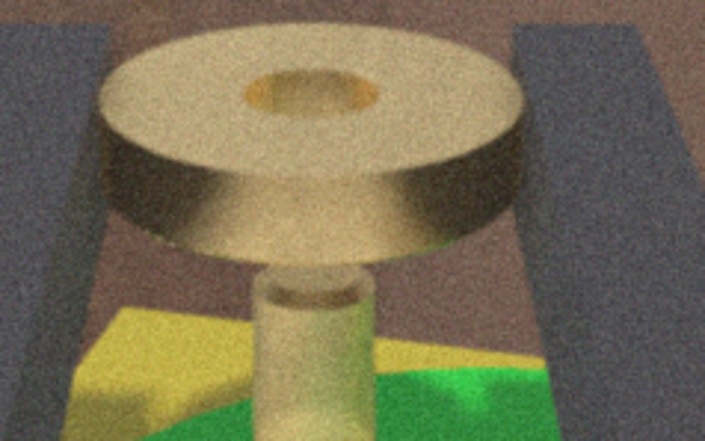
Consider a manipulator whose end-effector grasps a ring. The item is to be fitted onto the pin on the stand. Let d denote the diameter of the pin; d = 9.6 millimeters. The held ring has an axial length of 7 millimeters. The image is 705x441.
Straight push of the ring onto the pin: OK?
No. Move the ring 0.36 cm away from the camera. Then slide it straight on.
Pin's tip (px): (314, 271)
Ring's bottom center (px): (311, 177)
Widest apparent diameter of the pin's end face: 94 px
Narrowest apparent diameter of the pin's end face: 41 px
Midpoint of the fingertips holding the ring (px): (311, 102)
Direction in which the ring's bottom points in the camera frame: [0.00, 0.96, 0.28]
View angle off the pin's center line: 65°
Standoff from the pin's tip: 0.95 cm
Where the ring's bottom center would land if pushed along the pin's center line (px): (311, 291)
